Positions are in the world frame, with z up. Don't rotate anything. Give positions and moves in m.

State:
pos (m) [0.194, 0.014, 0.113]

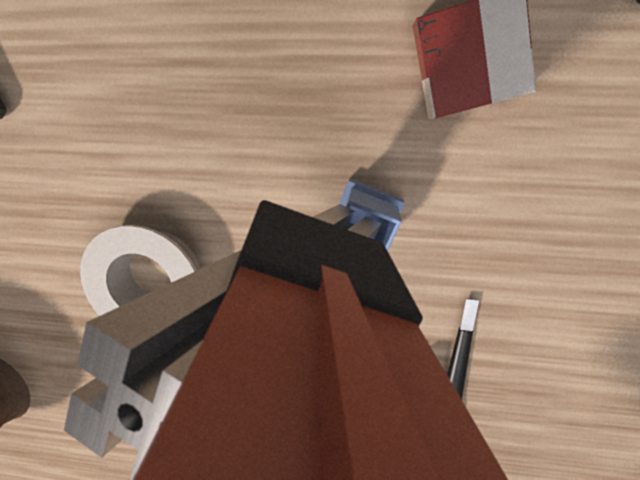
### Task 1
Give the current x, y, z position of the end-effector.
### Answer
[0.194, 0.014, 0.113]
